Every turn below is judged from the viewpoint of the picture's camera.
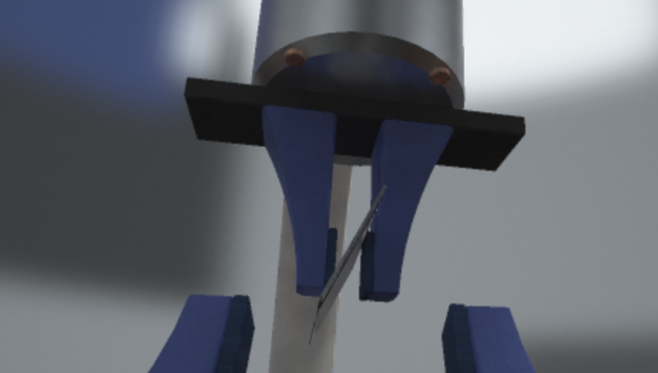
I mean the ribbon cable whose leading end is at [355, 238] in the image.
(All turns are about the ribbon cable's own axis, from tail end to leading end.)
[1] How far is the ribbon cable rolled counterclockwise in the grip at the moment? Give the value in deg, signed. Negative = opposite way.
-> -25
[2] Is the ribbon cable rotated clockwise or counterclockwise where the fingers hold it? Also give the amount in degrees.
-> clockwise, 25°
